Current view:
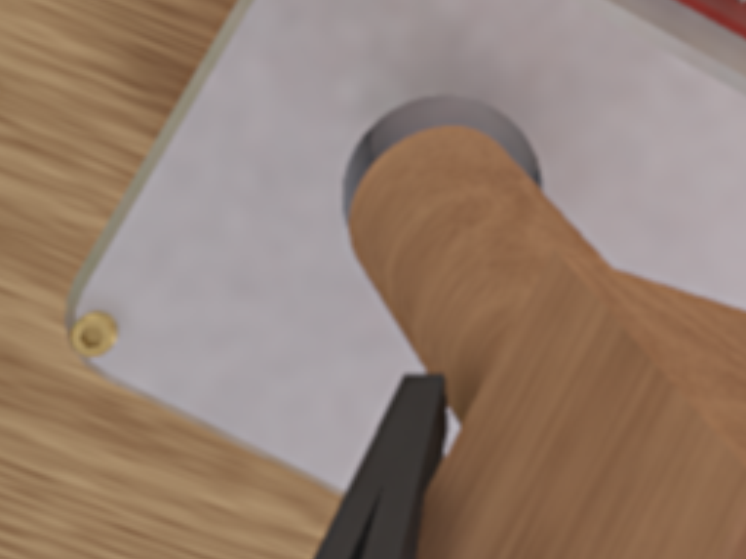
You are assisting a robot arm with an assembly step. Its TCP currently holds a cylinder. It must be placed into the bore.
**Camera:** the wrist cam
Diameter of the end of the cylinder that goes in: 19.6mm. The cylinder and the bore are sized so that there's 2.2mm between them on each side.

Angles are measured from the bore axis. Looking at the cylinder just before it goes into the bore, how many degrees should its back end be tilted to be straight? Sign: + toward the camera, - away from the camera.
+3°

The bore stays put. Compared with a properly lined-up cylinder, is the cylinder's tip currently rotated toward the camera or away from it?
The tip is rotated 3° toward the camera.

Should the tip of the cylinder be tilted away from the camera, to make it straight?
Yes

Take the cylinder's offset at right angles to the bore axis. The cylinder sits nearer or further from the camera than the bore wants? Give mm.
Nearer, 2.2 mm.

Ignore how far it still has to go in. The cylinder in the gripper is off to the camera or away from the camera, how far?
To the camera, 2.2 mm.

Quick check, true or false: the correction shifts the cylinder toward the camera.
False

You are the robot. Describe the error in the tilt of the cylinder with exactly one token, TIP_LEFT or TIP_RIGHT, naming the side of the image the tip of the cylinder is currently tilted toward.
TIP_LEFT
